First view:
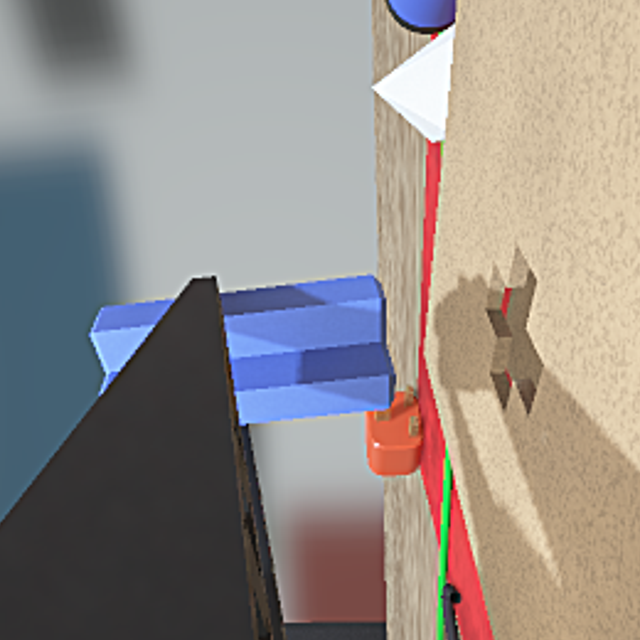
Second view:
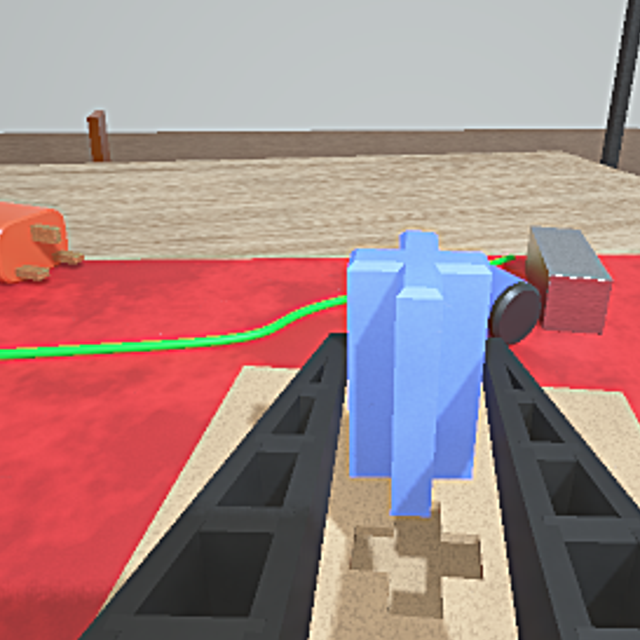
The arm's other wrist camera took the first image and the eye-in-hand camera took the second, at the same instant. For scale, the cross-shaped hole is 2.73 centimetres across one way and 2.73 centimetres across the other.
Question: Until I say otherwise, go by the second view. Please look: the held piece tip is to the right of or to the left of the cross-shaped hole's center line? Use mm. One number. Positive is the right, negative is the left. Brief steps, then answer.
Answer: Tip at [410, 468], cross-shaped hole at [416, 551]
Gap along the axis ≈ 20.0 mm
Pushed straight in, it lands at [405, 542]
Its miss has a component of 11.9 px to the left
Scale that way ≈ 4.69 px/mm
Offset = 11.9 / 4.69 = 2.5 mm
Answer: -2.5
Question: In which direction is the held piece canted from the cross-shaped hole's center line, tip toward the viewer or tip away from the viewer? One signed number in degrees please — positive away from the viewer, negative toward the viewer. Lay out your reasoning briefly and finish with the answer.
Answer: If it were straight, the held piece would be seen about 47° from end-on
It's seen about 43° from end-on
Its rear end leans 47 - 43 = 4° toward the viewer, so its tip points away from the viewer
Answer: +4
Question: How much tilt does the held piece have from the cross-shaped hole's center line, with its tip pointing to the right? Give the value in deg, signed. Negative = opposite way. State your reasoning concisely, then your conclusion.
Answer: Tip at [410, 468]
30 mm back along its center line: [415, 344]
If it were straight, that would be at [419, 338]
The difference has a component of 2.9 px to the left
At about 5.44 px/mm, that's 2.9 / 5.44 = 0.5 mm
Its rear end leans asin(0.5 / 30) = 1° that way, so its tip points to the right
Answer: +1
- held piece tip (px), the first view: [383, 344]
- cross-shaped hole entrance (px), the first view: [510, 333]
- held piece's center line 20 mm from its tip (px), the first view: [268, 357]
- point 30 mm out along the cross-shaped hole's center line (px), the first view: [324, 344]
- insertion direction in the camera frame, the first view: [0.99, -0.05, -0.10]
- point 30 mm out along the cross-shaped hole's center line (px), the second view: [425, 435]
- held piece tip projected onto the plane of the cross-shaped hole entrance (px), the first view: [504, 337]
